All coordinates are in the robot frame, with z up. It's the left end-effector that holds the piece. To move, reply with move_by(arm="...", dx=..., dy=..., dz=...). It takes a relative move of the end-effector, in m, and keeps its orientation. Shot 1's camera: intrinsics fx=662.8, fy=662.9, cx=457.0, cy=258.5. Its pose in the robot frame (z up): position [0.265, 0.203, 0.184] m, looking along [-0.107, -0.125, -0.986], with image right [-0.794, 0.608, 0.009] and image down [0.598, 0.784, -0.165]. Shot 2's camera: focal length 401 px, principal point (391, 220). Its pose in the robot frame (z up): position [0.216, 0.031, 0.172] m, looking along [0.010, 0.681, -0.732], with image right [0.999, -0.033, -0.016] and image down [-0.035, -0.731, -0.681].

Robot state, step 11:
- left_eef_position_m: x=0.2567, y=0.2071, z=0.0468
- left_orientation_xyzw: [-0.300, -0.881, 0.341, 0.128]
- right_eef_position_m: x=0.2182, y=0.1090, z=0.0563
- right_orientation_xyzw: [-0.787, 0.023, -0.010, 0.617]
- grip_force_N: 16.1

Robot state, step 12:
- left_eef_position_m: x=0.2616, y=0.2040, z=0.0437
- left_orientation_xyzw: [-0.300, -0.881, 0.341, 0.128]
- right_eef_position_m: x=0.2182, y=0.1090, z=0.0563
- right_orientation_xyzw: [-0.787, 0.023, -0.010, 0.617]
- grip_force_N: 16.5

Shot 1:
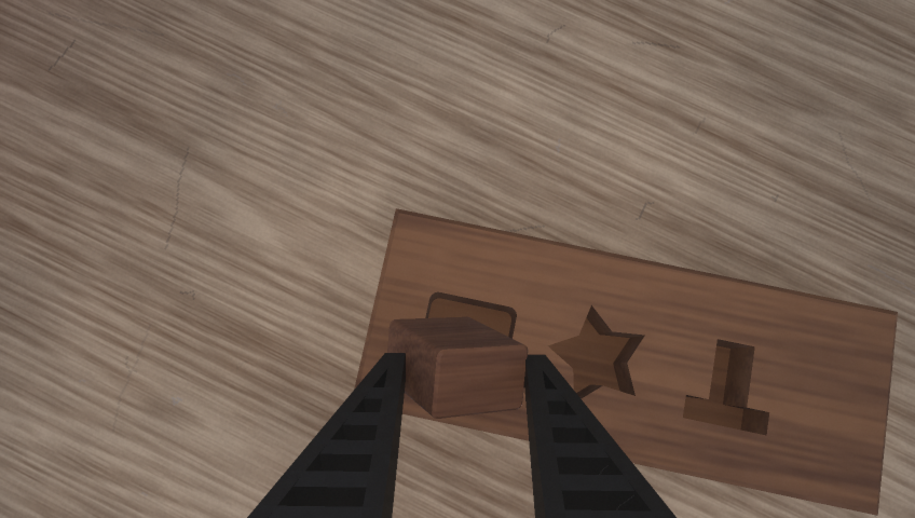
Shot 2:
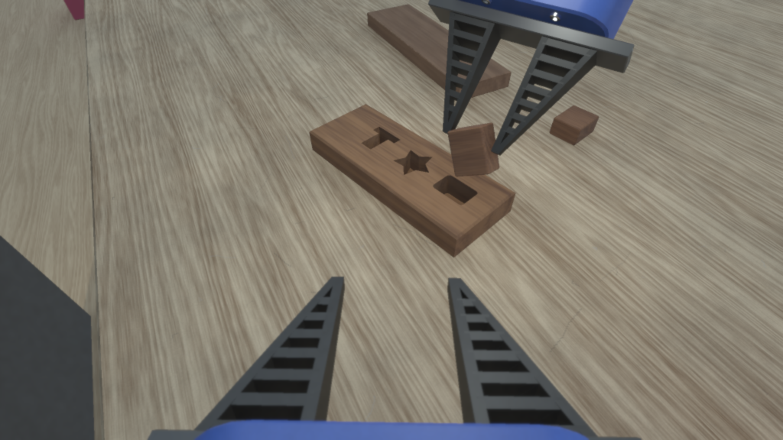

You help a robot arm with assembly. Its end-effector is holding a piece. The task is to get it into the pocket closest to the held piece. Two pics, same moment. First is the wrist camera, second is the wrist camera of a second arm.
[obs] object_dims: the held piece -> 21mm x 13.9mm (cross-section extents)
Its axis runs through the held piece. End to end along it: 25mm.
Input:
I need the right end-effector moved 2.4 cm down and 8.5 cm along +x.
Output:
move_by(arm="right", dx=0.0850, dy=0.0000, dz=-0.0240)
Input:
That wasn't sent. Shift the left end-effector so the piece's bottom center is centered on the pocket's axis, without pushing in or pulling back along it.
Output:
move_by(arm="left", dx=-0.0105, dy=0.0020, dz=0.0000)
